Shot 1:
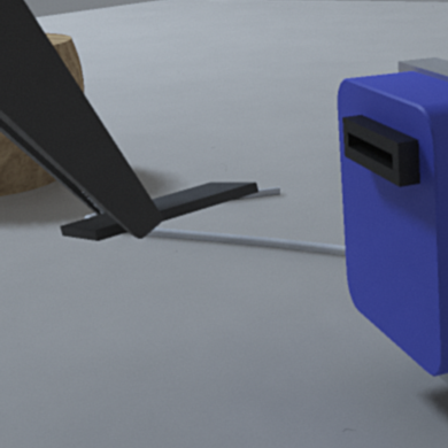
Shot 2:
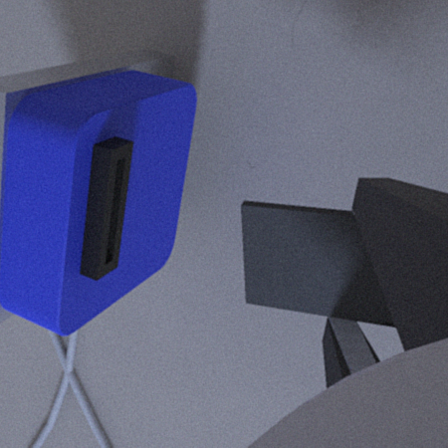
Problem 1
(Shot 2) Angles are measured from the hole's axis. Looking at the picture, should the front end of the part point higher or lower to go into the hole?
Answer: higher

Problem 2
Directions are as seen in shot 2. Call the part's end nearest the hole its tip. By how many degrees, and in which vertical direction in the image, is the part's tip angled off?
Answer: 11.4° down

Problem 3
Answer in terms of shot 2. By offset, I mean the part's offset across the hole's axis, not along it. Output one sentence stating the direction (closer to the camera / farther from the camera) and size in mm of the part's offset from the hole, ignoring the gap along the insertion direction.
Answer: The part is 3.9 mm farther from the camera.

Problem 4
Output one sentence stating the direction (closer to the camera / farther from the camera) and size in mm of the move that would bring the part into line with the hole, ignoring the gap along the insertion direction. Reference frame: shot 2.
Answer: Move it 3.9 mm closer to the camera.

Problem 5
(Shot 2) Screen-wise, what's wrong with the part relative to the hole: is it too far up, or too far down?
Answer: It's too far up on the screen.
